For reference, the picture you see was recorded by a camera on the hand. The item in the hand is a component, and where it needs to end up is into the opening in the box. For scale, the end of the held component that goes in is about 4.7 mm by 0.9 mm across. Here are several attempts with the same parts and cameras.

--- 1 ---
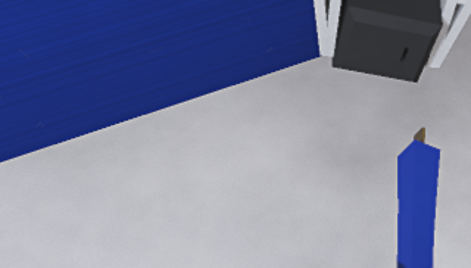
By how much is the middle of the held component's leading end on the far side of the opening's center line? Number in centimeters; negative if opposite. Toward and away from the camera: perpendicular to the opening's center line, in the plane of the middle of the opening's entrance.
0.10
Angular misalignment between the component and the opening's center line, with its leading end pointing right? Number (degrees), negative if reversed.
4
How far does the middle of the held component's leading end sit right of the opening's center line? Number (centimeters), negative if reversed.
0.30
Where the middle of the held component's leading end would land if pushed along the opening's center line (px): [415, 56]

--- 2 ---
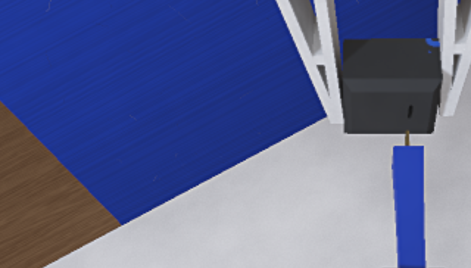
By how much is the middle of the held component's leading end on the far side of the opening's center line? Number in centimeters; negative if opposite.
-0.18
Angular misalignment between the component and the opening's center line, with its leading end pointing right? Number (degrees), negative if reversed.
0
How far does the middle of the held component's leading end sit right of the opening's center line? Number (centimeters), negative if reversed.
-0.12
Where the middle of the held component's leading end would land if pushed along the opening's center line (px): [405, 107]

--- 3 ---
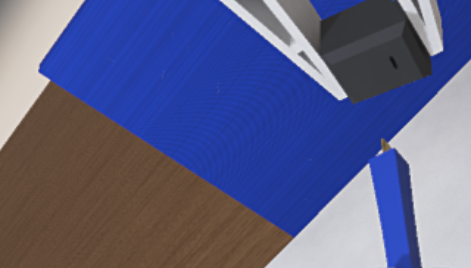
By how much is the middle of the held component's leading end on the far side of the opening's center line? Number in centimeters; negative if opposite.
0.25
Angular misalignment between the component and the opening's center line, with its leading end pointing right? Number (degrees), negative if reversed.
-4
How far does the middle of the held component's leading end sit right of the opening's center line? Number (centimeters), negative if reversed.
-0.33
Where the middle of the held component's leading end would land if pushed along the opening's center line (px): [382, 70]

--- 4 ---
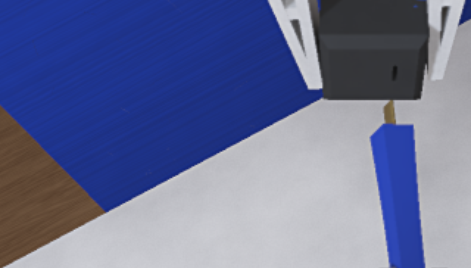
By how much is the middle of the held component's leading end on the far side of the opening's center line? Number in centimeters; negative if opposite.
-0.21
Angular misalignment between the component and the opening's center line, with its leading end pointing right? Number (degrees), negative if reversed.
-5
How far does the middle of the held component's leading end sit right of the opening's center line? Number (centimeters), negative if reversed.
-0.17
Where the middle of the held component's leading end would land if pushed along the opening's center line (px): [387, 67]

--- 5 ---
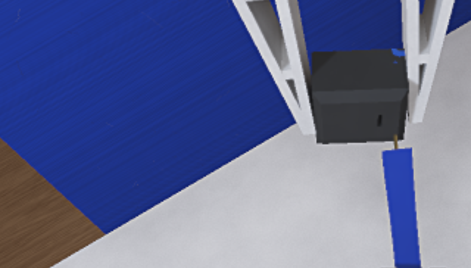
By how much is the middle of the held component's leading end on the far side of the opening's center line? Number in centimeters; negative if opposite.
-0.39
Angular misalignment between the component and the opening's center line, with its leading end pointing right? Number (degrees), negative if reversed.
0
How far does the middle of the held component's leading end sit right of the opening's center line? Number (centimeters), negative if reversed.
0.37
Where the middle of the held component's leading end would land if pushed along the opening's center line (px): [392, 109]

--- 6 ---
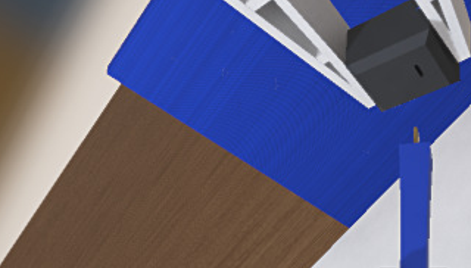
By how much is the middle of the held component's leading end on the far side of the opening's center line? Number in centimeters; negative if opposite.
-0.19
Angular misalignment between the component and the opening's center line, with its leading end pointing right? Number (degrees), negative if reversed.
1
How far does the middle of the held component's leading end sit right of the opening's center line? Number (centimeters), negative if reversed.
-0.09
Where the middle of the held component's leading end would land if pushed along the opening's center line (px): [415, 65]

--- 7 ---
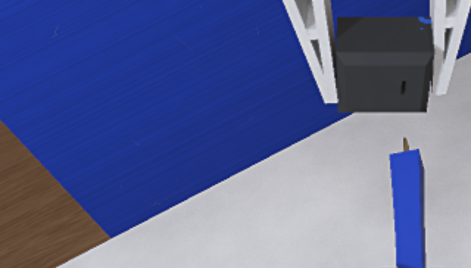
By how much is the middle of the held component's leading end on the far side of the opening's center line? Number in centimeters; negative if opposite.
0.33
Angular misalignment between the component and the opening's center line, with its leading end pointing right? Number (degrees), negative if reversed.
0
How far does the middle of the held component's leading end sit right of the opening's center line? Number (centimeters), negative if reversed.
0.02
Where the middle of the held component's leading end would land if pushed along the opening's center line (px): [404, 97]

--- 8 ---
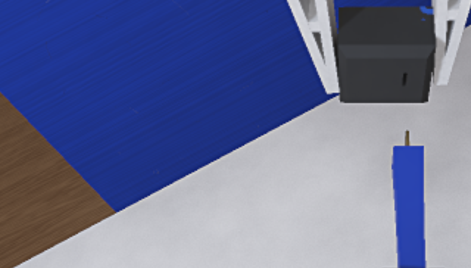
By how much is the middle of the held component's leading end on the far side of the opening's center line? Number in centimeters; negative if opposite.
0.00
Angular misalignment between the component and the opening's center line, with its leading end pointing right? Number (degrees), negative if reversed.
0
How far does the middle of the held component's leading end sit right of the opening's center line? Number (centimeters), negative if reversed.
0.00
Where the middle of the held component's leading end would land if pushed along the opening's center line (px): [404, 79]
